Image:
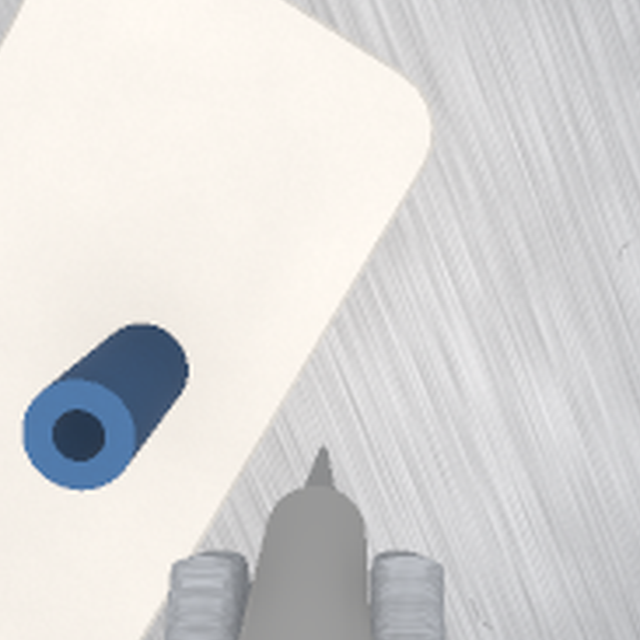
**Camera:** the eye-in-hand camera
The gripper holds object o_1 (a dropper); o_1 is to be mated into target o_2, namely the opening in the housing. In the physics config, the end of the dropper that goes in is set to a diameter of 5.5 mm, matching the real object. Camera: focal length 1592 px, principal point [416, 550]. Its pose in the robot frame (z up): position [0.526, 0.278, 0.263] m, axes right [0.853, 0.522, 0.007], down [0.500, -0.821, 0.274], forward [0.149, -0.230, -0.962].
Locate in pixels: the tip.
[323, 450]
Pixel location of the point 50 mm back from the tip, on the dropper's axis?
[315, 533]
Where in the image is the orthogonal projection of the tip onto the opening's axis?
[78, 435]
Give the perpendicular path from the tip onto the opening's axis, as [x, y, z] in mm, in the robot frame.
[-27.7, -14.7, 0.0]
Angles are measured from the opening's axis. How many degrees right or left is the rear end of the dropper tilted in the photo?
2° right.
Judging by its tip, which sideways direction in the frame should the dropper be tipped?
Right
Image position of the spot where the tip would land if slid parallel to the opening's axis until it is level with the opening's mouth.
[323, 450]
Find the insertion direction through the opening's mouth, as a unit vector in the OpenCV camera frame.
[-0.01, -0.27, 0.96]
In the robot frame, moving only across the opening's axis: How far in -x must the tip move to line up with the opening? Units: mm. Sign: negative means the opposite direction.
27.7
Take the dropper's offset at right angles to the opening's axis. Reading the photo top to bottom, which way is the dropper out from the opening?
Toward the bottom
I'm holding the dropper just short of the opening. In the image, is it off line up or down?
down
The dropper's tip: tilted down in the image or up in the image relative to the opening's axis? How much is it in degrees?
Down, 3 deg
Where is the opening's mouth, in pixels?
[78, 435]
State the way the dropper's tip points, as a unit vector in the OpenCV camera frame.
[-0.04, -0.22, 0.97]
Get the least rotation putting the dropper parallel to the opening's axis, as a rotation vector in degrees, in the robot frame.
[4, 0, 0]
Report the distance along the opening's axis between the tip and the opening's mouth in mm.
0.2 mm
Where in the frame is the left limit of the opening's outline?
[52, 435]
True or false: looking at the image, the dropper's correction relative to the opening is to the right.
False
